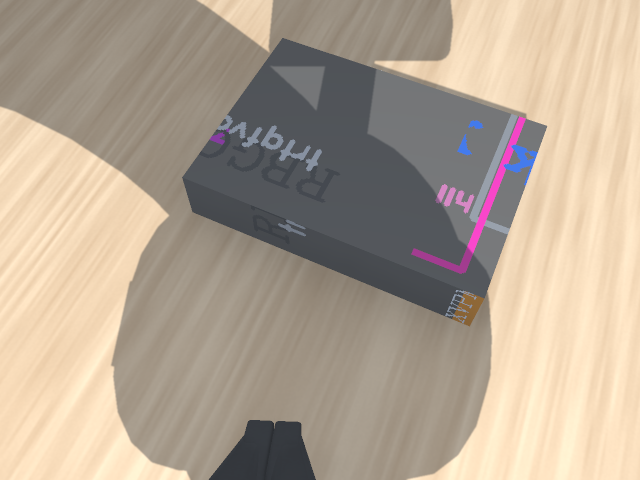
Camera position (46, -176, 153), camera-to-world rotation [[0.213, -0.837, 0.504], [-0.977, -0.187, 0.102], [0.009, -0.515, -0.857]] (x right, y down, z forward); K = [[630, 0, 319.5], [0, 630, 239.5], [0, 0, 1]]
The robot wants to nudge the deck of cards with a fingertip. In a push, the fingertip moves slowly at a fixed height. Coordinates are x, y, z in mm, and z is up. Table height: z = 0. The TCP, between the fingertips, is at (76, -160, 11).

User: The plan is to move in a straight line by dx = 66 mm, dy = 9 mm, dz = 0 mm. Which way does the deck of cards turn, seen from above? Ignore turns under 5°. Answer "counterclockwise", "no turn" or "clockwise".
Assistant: clockwise
